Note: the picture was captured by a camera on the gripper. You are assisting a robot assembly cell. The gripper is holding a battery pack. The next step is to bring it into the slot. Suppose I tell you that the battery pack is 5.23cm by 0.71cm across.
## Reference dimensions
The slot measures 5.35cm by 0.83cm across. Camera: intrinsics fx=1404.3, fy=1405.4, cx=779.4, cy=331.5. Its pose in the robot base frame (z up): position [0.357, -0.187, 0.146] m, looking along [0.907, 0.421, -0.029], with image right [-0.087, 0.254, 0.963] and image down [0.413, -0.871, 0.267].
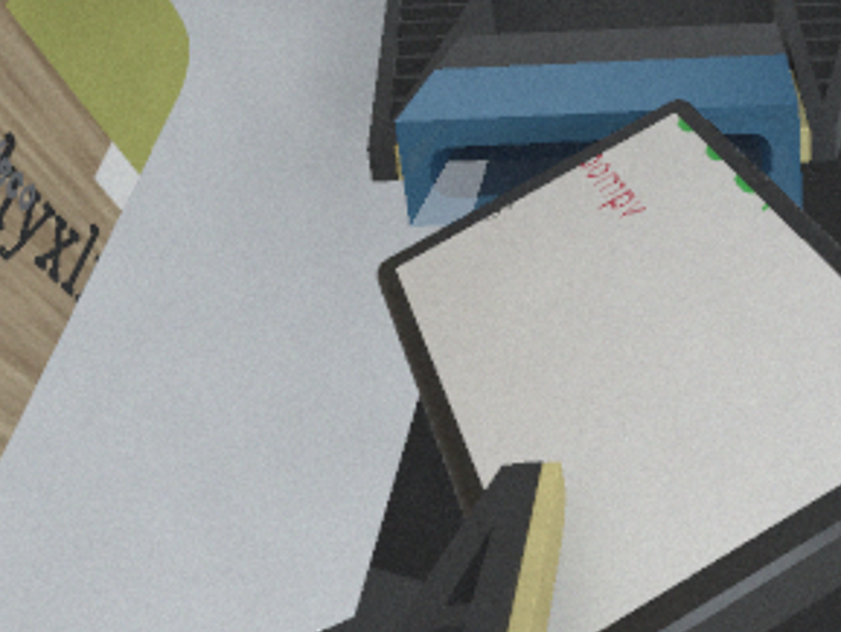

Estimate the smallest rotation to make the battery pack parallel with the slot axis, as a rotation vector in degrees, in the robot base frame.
[15, -14, -1]
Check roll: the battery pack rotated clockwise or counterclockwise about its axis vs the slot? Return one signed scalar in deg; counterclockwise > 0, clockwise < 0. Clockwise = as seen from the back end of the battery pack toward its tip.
21.6
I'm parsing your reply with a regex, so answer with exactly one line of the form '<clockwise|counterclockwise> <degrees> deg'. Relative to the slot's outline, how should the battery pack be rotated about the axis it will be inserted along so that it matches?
clockwise 21.6 deg
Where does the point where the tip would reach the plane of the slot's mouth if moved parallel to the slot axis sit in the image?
[549, 166]
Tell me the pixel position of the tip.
[539, 196]
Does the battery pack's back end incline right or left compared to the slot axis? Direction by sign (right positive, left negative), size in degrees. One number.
20.4
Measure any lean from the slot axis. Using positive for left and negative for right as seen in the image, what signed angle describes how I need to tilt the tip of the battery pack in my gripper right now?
-20.4°
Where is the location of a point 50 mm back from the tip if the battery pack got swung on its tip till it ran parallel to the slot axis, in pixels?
[494, 330]
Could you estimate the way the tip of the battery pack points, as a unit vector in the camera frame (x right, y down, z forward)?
[-0.39, -0.45, 0.81]
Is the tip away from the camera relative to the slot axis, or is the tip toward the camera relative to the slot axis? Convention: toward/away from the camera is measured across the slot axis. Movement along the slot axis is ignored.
Away
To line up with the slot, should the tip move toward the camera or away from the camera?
Toward
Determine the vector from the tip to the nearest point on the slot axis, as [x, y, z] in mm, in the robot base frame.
[-0.4, 2.4, 7.9]
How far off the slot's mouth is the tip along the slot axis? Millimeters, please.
15.2 mm
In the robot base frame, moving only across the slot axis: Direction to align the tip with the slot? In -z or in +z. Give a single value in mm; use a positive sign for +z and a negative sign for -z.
7.9
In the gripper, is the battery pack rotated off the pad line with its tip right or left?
Left
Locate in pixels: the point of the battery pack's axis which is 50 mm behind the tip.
[645, 354]
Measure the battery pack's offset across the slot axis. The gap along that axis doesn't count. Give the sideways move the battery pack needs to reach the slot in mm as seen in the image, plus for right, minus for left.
+7.8 mm
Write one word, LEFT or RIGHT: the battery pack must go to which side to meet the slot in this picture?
RIGHT
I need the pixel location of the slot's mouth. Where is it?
[602, 166]
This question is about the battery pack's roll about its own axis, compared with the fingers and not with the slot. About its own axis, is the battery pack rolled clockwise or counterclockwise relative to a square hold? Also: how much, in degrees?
Counterclockwise, 18.0°
